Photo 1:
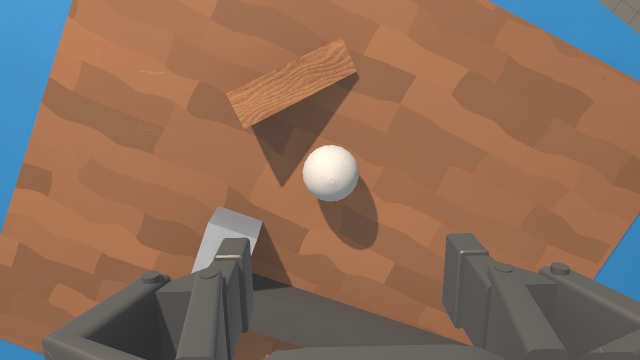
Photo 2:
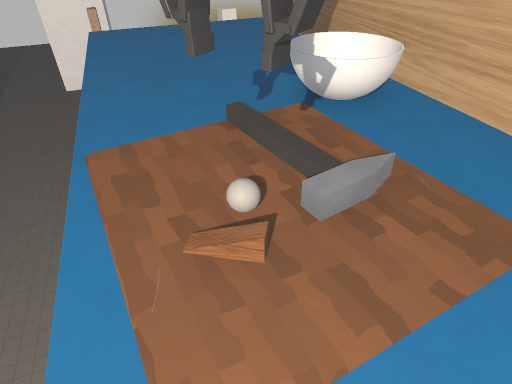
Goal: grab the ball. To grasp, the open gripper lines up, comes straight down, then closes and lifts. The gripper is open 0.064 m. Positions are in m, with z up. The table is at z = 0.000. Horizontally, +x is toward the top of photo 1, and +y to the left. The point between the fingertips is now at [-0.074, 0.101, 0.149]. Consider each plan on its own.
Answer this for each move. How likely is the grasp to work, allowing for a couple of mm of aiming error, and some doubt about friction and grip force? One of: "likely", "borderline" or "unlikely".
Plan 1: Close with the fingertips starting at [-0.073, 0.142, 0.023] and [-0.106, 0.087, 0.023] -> borderline
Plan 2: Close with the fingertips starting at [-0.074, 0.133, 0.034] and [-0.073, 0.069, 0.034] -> unlikely
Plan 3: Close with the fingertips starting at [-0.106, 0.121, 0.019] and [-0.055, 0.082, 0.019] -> likely
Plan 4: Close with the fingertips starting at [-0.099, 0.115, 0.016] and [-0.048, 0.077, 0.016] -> likely
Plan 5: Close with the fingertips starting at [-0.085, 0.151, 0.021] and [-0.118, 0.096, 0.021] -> unlikely
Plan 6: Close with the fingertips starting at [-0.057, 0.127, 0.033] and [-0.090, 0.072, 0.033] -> unlikely
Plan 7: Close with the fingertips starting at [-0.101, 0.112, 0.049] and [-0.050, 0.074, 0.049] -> unlikely
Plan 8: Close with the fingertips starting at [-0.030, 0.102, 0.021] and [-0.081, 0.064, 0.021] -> unlikely
